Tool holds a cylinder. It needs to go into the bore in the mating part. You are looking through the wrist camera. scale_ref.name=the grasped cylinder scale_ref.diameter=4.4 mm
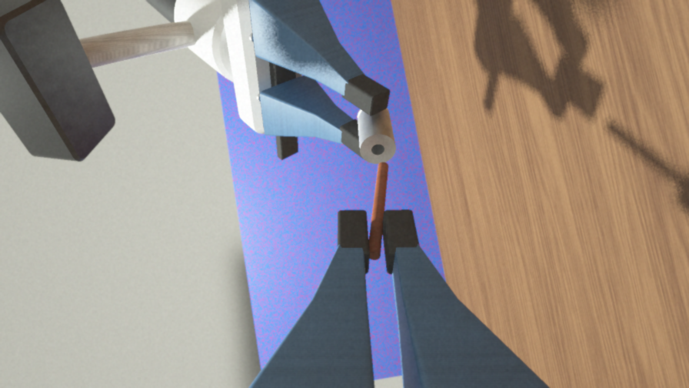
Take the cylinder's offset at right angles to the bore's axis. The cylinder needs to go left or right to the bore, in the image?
Left

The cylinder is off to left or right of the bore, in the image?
Right

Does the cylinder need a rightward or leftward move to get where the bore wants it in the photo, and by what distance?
Leftward, 1.3 mm

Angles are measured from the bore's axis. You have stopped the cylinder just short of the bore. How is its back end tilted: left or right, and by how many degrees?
Left, 9°

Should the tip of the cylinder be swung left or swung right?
It should be swung left.

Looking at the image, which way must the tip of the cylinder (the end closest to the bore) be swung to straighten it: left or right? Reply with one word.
left

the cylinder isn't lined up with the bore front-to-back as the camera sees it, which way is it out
back, away from the camera
